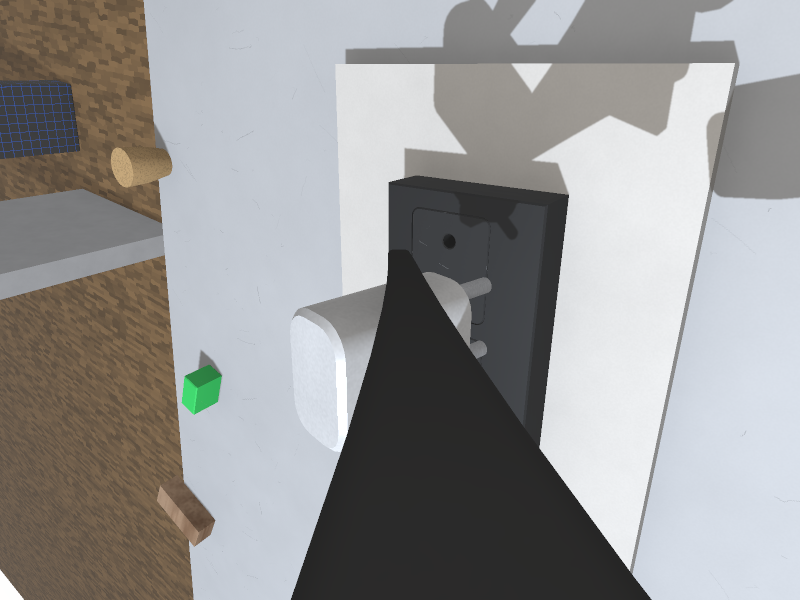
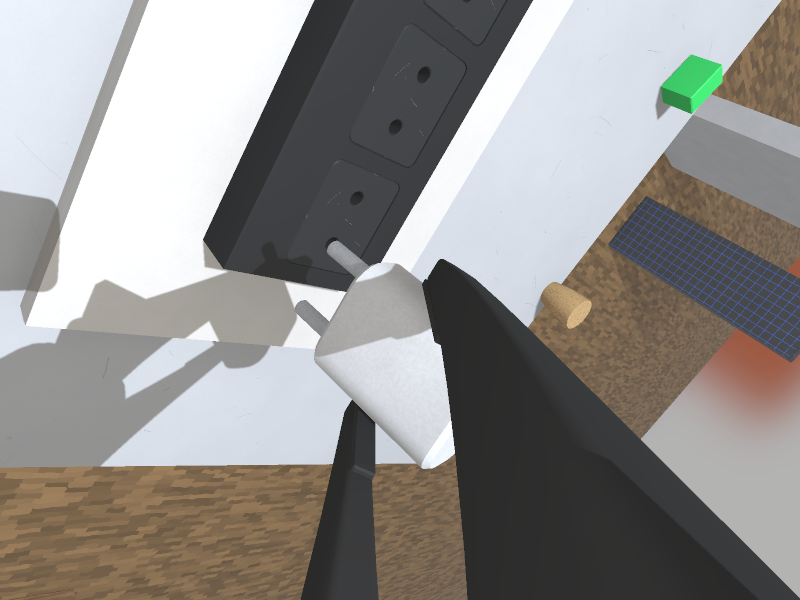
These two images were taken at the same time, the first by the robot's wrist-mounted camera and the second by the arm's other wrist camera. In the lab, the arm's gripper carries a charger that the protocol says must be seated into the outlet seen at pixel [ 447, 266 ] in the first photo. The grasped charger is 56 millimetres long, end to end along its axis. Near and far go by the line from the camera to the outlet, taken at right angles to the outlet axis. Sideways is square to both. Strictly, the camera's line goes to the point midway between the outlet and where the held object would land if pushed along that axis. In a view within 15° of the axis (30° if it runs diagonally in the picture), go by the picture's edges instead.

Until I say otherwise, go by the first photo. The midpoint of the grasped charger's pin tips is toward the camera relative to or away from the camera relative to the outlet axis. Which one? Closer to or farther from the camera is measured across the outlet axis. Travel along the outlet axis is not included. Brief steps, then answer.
The first photo: tip at [484, 316], outlet at [447, 266]
The second photo: tip at [315, 276], outlet at [344, 221]
Let g be the gap along the axis, d the offset away from the first photo's camera, and s the offset downward in the first photo
s ≈ 19.8 mm
In the first photo it looks -2.8 mm out along the axis: 0.58 g + 0.82 d - 0.07 s = -2.8
In the second photo it looks 15.9 mm across the axis (down is positive): -0.85 d - 0.52 s = 15.9
Solving: g = 41.1 mm, d = -30.8 mm
So: Toward

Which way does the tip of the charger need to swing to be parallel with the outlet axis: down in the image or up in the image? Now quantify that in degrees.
9° up

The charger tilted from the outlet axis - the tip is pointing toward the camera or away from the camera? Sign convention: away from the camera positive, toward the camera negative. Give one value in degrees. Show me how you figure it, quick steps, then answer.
Tip at [484, 316]
50 mm back along its center line: [335, 374]
If it were straight, that would be at [373, 395]
The difference has a component of 27.5 px away from the camera
At about 3.05 px/mm, that's 27.5 / 3.05 = 9.0 mm
Its rear end leans asin(9.0 / 50) = 10° that way, so its tip points toward the camera
So: -10

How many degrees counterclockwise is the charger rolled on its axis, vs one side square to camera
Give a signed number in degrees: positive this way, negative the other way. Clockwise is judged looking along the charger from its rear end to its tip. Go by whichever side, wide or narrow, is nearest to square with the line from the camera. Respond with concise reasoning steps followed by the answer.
Across its tip, its midline runs from [481, 354] to [487, 277]
Square to the camera, that would run from [500, 356] to [468, 278]
So it's rolled about 34° clockwise
So: -34
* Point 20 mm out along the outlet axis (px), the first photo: [417, 281]
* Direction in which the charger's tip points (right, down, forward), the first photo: [0.76, -0.22, 0.61]
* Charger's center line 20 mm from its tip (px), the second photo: [366, 321]
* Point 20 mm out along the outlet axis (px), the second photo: [374, 250]
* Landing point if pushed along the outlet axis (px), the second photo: [253, 205]
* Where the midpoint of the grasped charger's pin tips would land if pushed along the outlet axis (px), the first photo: [541, 276]

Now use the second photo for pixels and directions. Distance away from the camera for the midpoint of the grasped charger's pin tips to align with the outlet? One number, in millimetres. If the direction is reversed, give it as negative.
31.9
